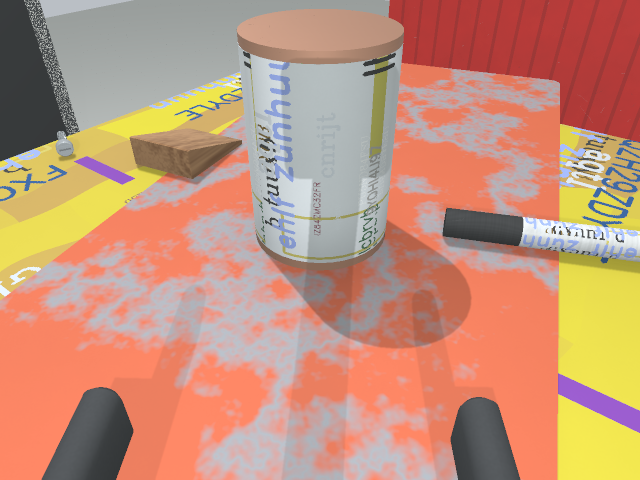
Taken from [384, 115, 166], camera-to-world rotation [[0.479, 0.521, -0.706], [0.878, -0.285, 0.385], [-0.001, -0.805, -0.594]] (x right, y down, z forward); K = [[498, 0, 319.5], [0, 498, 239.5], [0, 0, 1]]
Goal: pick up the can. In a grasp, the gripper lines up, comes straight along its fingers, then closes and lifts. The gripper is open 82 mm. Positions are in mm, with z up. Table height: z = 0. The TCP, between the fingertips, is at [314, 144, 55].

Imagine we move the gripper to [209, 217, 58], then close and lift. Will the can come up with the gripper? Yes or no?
No
